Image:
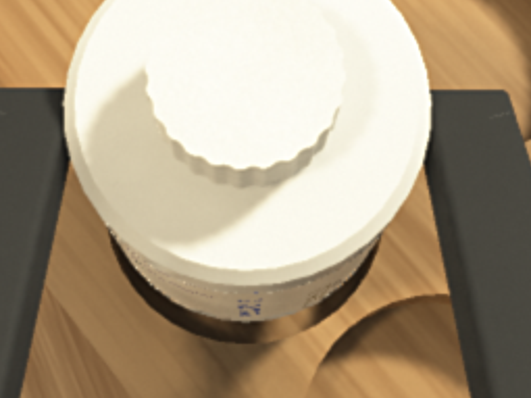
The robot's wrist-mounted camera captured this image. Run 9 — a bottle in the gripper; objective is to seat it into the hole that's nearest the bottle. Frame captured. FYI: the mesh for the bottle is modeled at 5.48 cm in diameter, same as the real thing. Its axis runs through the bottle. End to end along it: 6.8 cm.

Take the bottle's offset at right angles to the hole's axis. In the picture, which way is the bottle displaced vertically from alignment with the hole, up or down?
Up
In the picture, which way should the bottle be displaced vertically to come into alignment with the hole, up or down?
Down
